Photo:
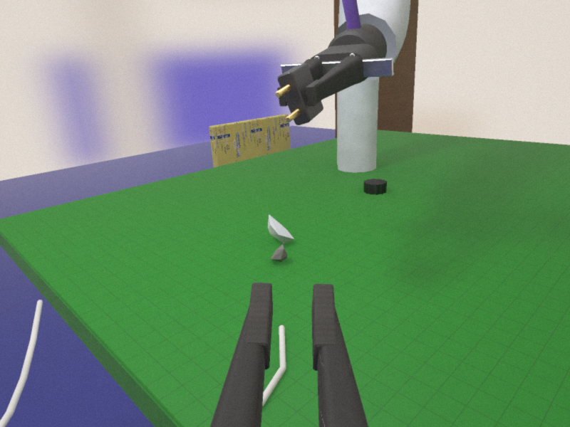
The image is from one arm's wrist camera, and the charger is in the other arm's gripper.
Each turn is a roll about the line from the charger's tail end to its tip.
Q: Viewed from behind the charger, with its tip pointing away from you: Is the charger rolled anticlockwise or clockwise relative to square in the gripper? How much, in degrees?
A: 16 deg clockwise
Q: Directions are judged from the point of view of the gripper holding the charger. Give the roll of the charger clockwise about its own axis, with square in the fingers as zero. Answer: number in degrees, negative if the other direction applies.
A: 16
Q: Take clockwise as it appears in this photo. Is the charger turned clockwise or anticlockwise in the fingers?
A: anticlockwise
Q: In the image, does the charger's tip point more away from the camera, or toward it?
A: toward
